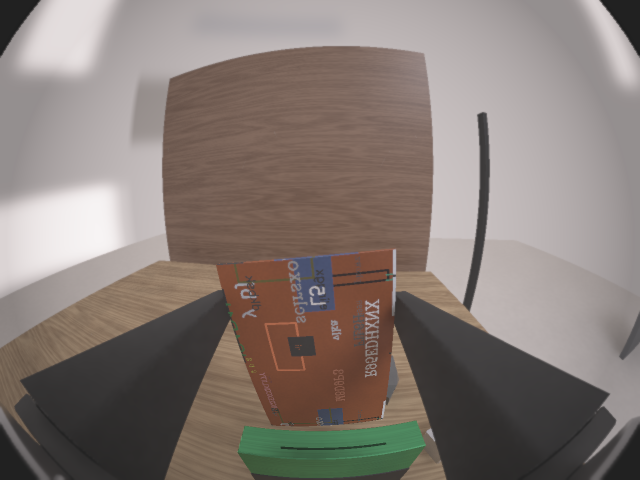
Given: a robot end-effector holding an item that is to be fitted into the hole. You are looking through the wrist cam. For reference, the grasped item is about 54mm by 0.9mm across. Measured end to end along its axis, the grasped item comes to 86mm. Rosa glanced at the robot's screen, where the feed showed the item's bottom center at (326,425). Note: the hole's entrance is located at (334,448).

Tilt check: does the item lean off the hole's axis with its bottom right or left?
right
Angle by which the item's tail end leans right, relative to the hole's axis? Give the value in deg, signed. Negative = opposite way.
-5
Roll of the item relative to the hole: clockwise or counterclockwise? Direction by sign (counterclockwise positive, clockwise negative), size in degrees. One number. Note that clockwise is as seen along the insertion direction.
-1
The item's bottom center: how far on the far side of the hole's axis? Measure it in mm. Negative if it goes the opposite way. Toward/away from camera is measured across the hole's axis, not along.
5.9
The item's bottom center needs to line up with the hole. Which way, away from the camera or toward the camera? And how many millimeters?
toward, 5.9 mm
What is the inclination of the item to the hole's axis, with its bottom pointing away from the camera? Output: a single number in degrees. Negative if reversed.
1
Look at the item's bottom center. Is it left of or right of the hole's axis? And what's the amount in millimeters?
left, 4.4 mm
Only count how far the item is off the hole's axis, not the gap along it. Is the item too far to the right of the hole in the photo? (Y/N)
N
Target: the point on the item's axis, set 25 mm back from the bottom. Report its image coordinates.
(322,396)
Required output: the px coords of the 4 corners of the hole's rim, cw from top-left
(282,446), (384,442), (384,444), (281,448)
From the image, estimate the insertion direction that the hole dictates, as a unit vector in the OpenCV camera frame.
[0.00, 0.97, 0.22]
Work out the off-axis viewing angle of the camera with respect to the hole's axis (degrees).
25°
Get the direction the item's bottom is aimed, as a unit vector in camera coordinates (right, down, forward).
[0.10, 0.97, 0.23]
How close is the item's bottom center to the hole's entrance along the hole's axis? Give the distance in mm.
16.6 mm
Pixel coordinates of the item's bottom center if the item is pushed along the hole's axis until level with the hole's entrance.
(326,439)
